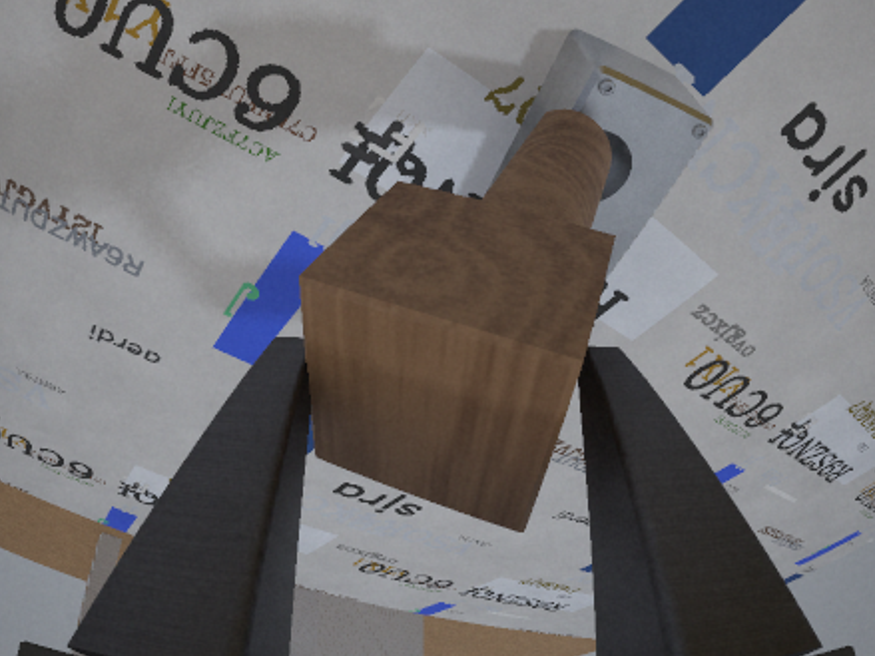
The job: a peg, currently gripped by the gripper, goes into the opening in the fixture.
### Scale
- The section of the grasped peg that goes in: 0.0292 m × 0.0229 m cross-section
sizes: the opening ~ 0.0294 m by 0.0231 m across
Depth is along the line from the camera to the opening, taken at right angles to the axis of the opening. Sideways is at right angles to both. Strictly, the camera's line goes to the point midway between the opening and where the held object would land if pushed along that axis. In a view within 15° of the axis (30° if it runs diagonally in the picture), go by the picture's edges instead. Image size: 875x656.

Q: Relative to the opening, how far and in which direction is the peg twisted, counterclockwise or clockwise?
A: It's twisted 18° counterclockwise.

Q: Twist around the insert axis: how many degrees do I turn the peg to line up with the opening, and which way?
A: 18°, clockwise

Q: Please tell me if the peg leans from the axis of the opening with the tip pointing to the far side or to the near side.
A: far side

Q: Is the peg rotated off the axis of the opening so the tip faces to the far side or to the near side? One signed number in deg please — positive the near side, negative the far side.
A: -18

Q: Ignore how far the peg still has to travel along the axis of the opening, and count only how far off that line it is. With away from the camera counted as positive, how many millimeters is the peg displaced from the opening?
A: -13 mm

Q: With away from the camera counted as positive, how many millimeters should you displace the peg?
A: 13 mm

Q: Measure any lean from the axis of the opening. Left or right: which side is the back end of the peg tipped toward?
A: Left
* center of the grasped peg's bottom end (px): (565, 153)
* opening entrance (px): (590, 167)
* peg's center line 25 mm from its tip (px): (550, 183)
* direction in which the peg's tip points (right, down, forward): [0.39, -0.55, 0.74]
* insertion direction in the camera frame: [0.01, -0.71, 0.71]
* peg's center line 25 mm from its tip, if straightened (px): (583, 198)
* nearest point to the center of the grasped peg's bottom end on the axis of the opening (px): (594, 178)
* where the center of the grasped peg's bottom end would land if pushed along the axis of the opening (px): (561, 143)
